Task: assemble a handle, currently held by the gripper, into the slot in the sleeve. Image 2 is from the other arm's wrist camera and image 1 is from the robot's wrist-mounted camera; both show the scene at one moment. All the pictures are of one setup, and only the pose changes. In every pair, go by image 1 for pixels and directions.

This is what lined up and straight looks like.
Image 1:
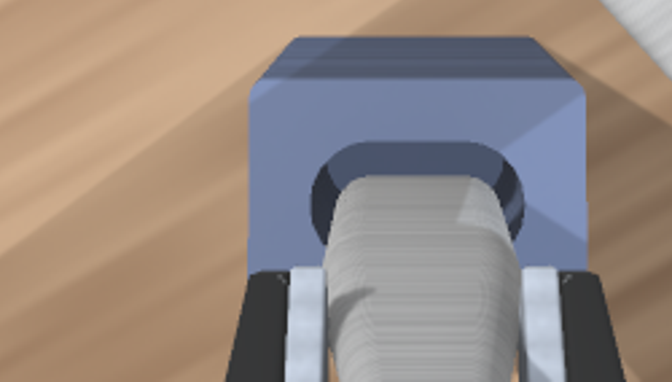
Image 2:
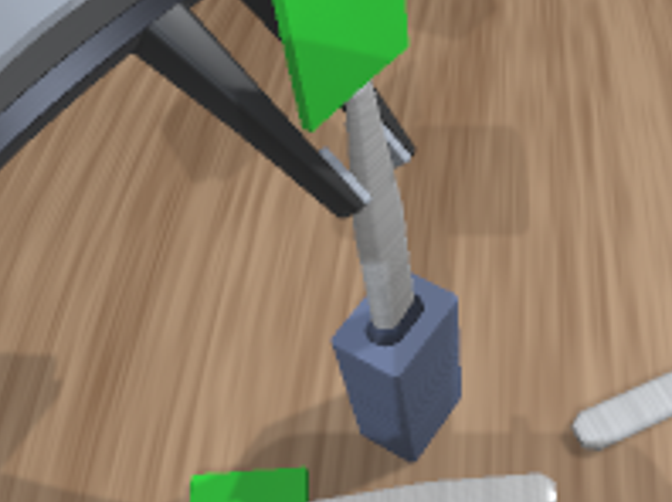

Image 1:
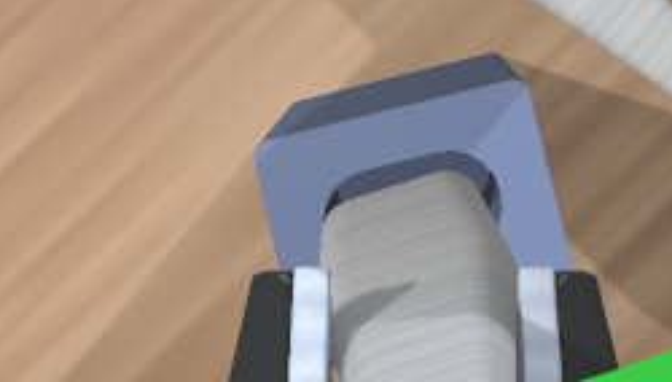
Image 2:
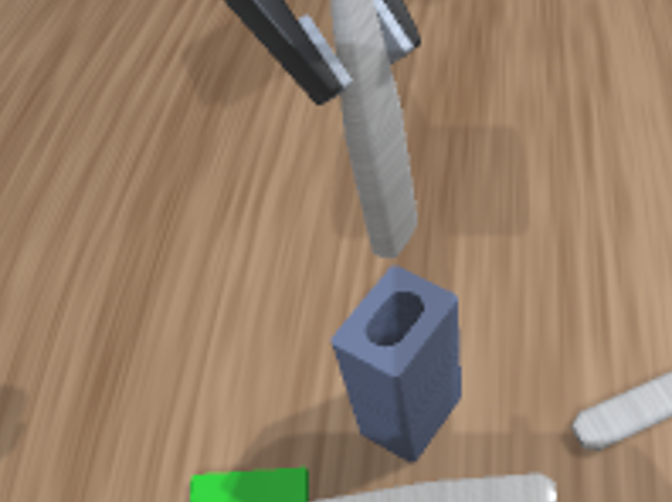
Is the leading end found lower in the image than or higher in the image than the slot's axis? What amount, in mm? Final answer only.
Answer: Higher, 4.3 mm

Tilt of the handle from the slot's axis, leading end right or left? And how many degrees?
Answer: Left, 2°

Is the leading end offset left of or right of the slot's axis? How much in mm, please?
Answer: Left, 1.0 mm
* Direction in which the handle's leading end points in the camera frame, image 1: [-0.03, 0.11, 0.99]

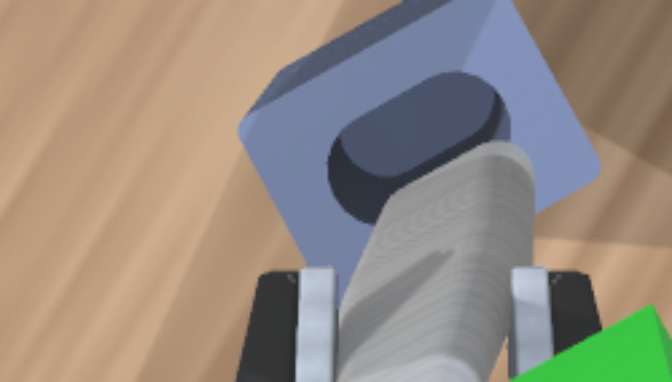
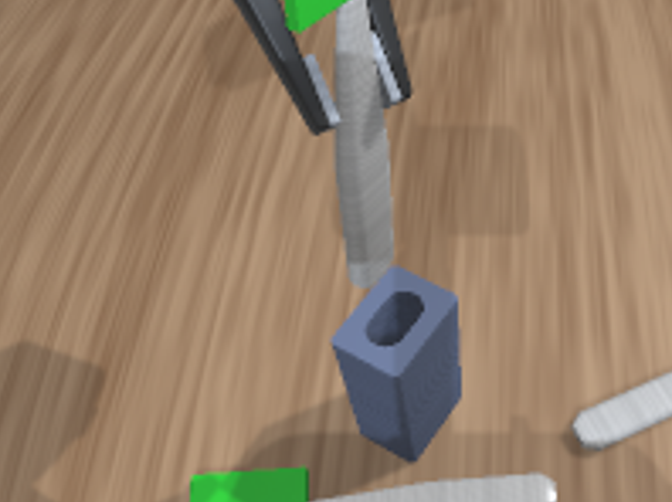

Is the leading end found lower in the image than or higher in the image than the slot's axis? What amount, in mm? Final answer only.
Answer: Lower, 1.4 mm

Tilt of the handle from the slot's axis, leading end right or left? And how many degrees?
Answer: Right, 4°

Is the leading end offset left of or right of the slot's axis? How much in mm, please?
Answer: Right, 3.5 mm
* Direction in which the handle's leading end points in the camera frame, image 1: [0.07, 0.07, 1.00]

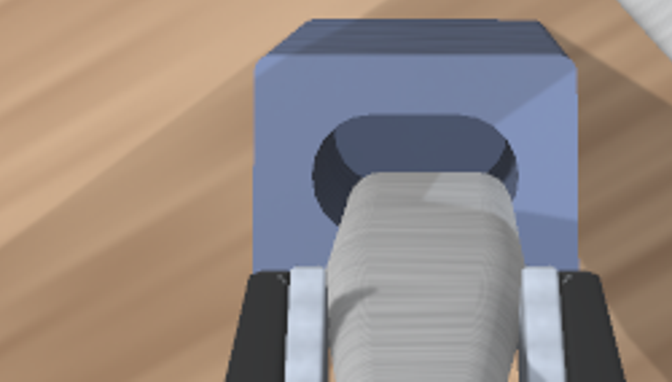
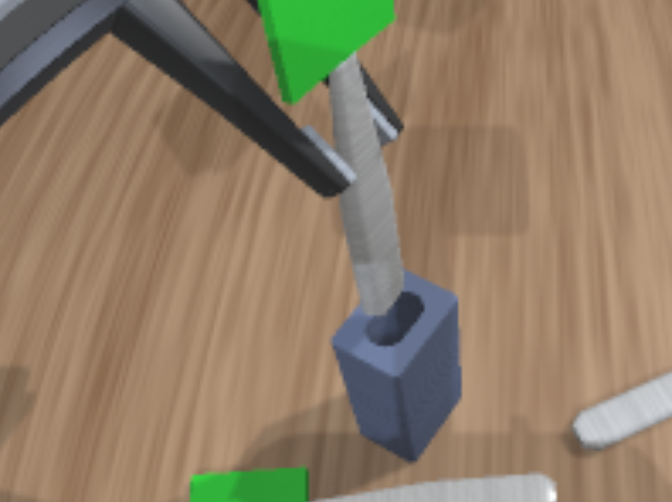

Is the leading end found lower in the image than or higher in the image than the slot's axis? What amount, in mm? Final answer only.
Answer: Lower, 1.2 mm

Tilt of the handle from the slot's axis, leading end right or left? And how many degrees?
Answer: 0°

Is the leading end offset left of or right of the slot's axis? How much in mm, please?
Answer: Right, 1.5 mm
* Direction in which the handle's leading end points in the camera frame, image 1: [0.02, 0.08, 1.00]

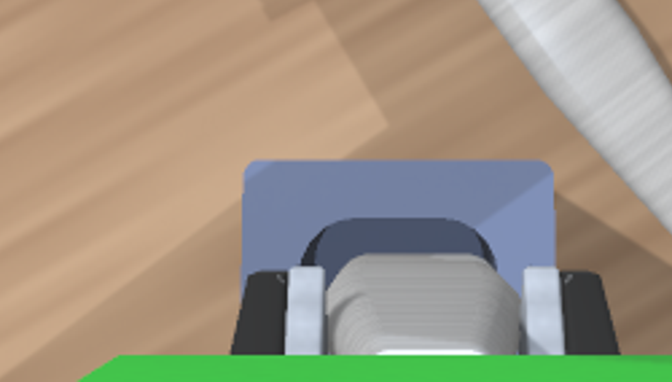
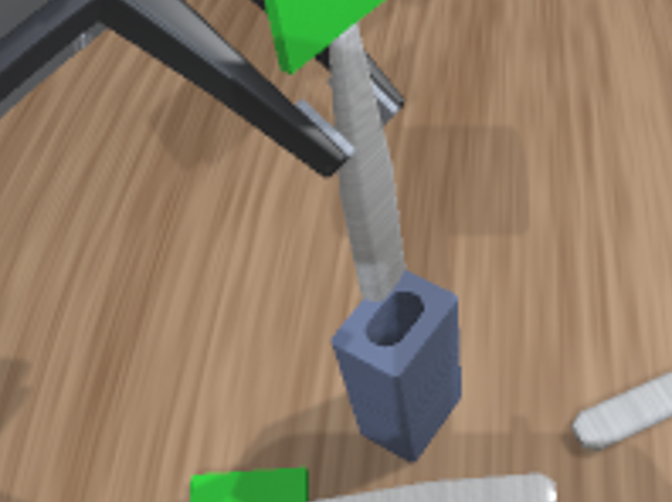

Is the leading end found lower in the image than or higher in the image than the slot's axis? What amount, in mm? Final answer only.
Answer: Lower, 0.1 mm

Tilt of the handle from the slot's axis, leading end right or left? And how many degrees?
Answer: 0°

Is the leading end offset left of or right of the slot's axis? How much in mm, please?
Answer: Right, 1.8 mm
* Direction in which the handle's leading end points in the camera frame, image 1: [0.00, 0.23, 0.97]
